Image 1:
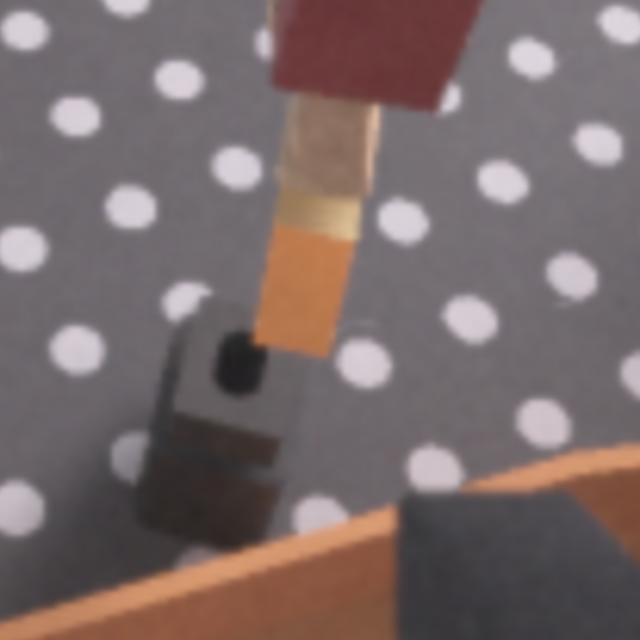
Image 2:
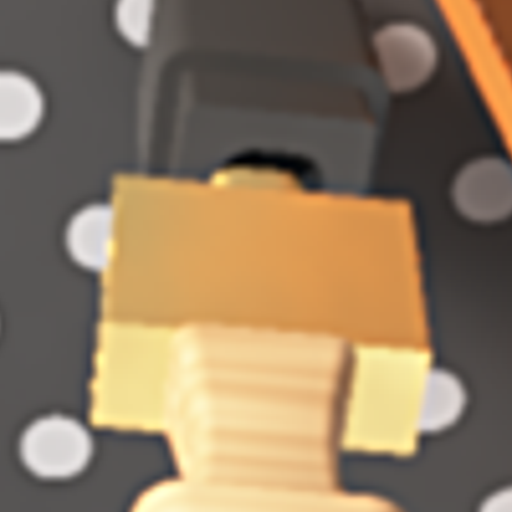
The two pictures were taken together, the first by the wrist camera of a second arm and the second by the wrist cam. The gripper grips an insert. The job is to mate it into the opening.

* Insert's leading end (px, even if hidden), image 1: (297, 299)
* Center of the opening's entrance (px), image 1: (240, 364)
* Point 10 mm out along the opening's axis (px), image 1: (253, 318)
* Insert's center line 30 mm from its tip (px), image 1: (332, 127)
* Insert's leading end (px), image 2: (256, 196)
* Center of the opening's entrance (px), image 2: (271, 182)
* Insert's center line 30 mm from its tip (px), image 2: (260, 414)
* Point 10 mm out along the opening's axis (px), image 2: (281, 237)
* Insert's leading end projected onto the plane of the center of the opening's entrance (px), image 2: (246, 133)
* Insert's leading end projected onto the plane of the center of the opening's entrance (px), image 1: (280, 353)
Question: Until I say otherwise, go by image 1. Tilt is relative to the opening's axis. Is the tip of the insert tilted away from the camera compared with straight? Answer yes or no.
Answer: no
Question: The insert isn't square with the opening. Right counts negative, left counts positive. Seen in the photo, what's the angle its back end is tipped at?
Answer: 3.6°
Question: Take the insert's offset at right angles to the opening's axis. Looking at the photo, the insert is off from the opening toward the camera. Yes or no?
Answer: No
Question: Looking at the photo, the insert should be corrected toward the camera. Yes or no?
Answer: Yes
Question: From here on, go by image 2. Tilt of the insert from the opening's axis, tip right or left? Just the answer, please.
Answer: Right
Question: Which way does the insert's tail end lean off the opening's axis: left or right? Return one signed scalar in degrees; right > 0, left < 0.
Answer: -3.9
